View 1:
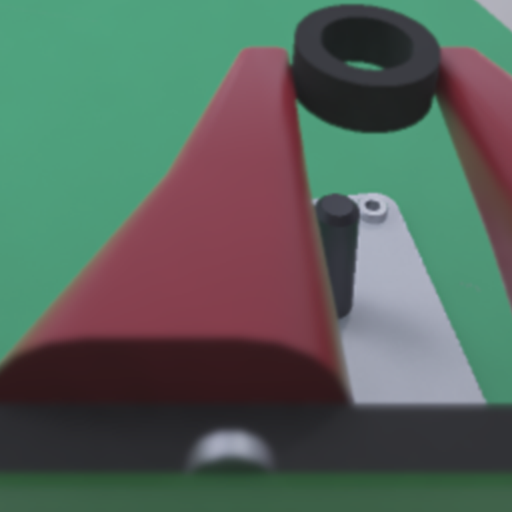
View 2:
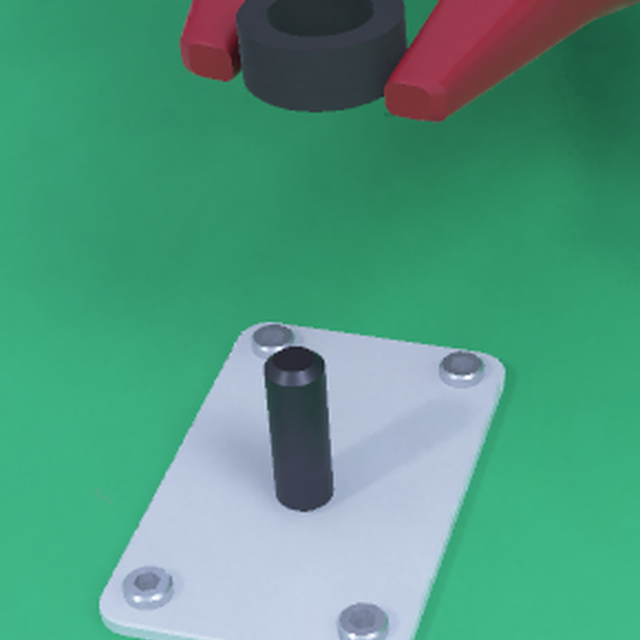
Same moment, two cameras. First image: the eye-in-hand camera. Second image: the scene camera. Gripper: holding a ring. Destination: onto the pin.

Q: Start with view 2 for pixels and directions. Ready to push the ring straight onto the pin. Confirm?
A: No. Swing the ring's upper end 3 deg toward the viewer, pivoting on its lower end. Shift the ring 6 mm to the left and 11 mm toward the viewer. Then push it straight on.
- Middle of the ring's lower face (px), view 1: (360, 88)
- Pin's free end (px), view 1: (337, 204)
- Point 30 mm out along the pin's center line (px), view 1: (348, 39)
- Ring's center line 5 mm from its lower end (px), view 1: (365, 56)
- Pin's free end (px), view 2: (293, 359)
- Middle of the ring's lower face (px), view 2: (325, 73)
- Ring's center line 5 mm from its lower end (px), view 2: (322, 30)
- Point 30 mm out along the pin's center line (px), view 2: (275, 133)
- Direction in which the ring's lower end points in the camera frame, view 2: [0.05, 0.76, 0.65]
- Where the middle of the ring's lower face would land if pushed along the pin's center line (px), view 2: (339, 298)
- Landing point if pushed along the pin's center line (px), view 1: (346, 267)
